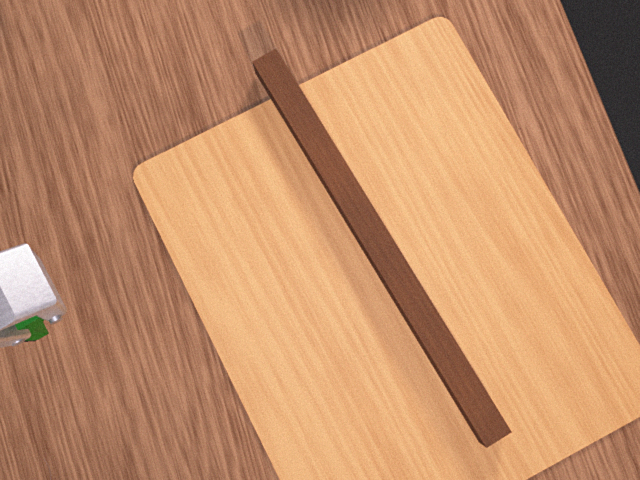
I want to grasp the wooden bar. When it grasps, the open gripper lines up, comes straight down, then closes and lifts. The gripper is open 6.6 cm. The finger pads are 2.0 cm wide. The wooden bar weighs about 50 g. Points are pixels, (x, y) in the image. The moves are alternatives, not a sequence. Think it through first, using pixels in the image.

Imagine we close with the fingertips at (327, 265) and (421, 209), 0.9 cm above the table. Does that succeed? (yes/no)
Way in: clear.
The fingers overlap it by 0.9 cm from their tips.
Width at the pads: 1.6 cm
Once gripped, the pads press on it head-on.
Weight: about 50 g
Center of mass: (375, 241), 0.2 cm horizontally from the middle of where it's gripped
The pads can hold that.
Answer: yes

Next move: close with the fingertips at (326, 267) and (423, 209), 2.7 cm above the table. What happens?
Way in: clear.
Between the pads: nothing. They close 0.8 cm short of it.
Answer: The fingers miss it, and close on air.

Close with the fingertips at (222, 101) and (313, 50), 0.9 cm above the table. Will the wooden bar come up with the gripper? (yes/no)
Way in: clear.
The fingers overlap it by 0.9 cm from their tips.
Width at the pads: 1.6 cm
Once gripped, the pads press on it head-on.
Weight: about 50 g
Center of mass: (375, 241), 12.6 cm horizontally from the middle of where it's gripped
The pads can hold that.
Answer: yes
